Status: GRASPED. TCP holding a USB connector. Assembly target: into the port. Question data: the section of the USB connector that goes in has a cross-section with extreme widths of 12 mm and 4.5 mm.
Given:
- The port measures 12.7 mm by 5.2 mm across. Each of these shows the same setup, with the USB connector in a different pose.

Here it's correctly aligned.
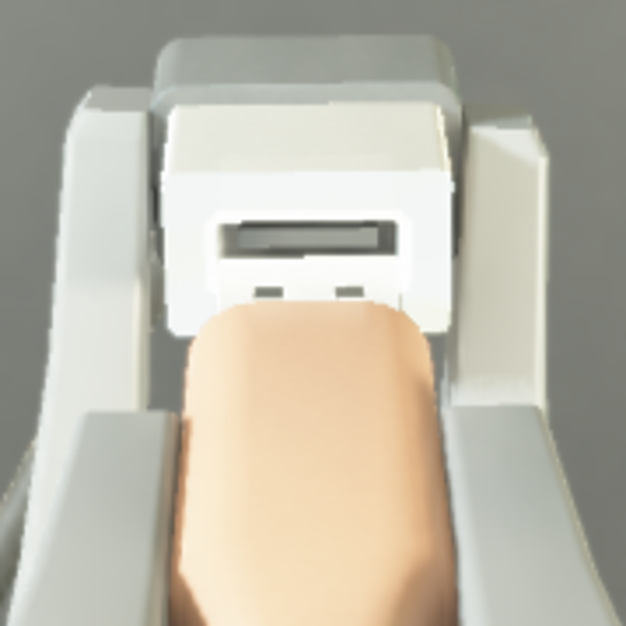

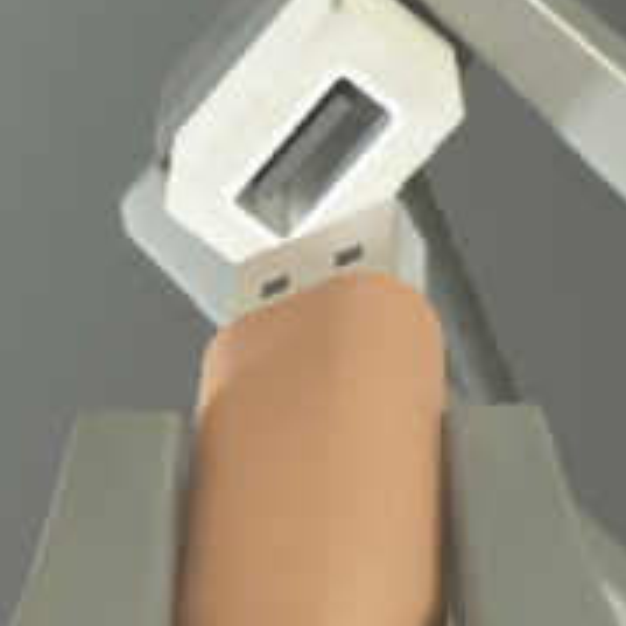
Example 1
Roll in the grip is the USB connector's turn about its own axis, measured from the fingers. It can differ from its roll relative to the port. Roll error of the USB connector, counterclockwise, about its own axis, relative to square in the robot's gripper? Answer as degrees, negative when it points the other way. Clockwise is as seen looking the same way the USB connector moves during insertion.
26

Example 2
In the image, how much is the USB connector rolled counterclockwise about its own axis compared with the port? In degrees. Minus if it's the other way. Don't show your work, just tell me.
-24
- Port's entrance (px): (312, 159)
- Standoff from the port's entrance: 14.3 mm

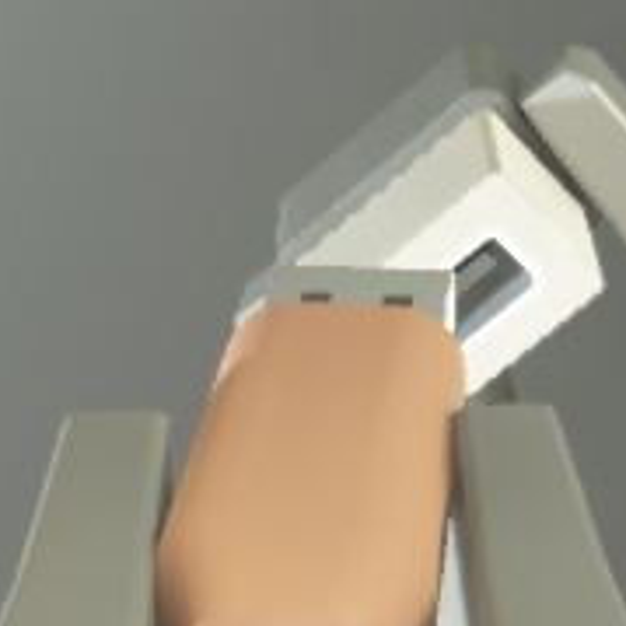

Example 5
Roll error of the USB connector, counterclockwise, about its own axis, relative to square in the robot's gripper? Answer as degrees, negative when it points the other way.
0

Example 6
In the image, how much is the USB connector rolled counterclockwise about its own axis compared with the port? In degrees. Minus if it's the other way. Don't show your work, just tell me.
-42
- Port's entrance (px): (449, 312)
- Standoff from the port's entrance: 11.4 mm

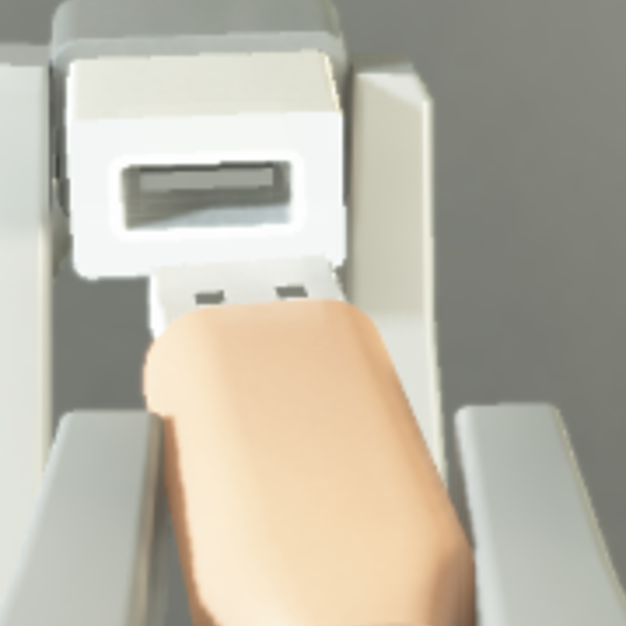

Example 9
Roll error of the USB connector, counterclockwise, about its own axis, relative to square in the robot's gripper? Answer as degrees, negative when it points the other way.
0

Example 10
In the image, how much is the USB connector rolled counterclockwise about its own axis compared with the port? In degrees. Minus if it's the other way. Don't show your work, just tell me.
0
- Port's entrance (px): (207, 195)
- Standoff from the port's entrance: 15.2 mm

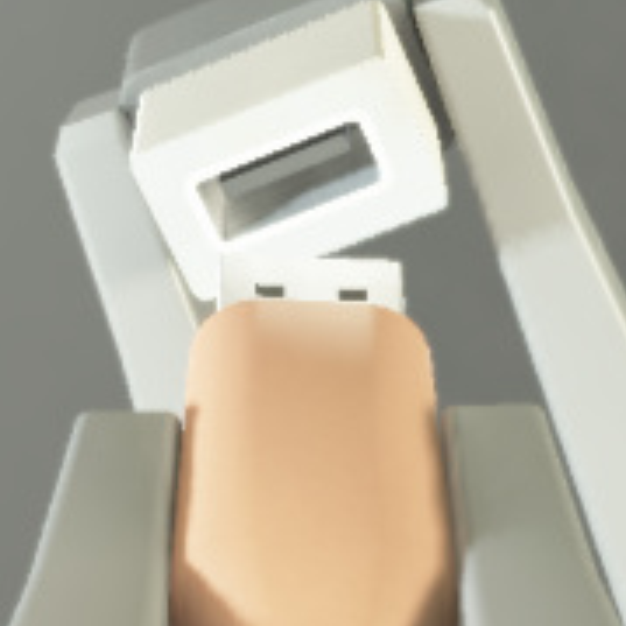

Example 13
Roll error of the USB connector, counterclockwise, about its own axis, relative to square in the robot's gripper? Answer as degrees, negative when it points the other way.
-4

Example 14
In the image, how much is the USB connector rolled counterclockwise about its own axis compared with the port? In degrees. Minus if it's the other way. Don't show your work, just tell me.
-26
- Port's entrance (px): (289, 181)
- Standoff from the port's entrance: 11.7 mm

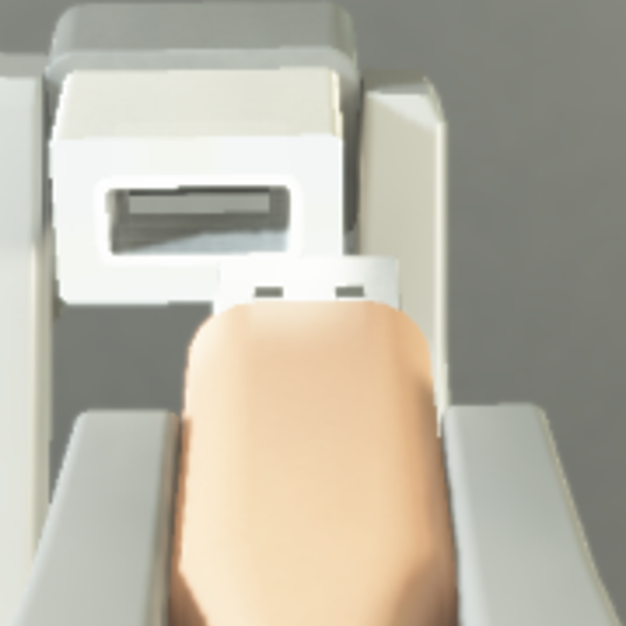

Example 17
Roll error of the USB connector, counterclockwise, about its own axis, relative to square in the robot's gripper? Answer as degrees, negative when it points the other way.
0

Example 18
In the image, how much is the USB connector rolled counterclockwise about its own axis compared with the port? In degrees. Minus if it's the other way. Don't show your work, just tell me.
0
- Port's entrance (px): (199, 220)
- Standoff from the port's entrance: 5.8 mm

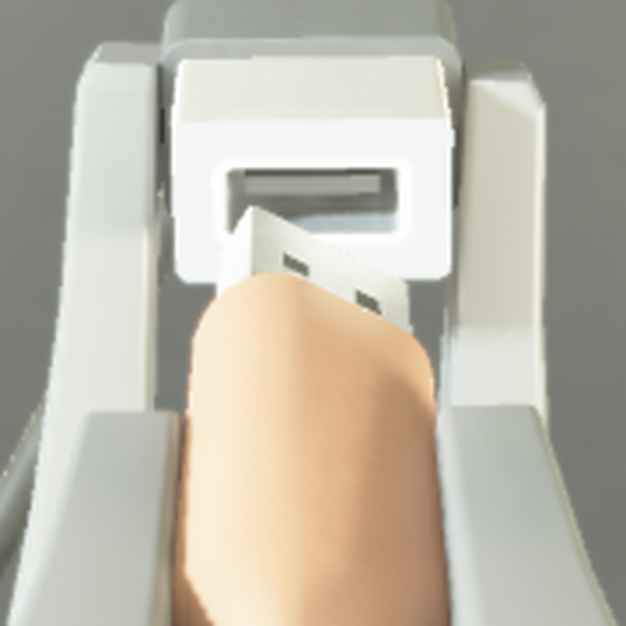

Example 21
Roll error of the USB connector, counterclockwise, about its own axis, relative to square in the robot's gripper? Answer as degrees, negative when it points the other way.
-30

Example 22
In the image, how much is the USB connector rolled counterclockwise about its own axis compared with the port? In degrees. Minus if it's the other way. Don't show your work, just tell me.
-30
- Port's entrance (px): (312, 201)
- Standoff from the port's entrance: 11.8 mm
